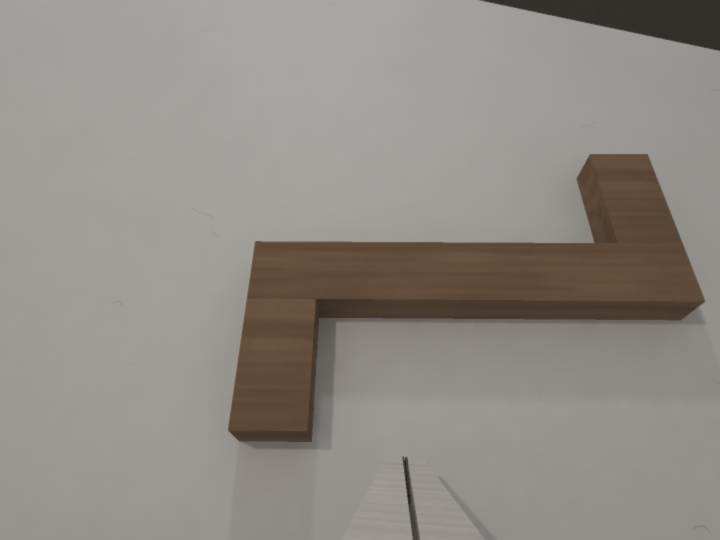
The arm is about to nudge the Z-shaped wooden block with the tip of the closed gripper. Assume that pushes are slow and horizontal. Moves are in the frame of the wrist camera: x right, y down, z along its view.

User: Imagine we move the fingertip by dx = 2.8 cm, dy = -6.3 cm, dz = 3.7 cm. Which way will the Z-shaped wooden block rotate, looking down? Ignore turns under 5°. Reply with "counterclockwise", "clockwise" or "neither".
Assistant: neither

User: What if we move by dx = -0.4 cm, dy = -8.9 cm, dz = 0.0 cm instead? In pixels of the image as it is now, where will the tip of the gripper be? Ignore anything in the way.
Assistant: [389, 159]

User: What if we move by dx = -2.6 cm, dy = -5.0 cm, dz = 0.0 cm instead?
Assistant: [312, 297]
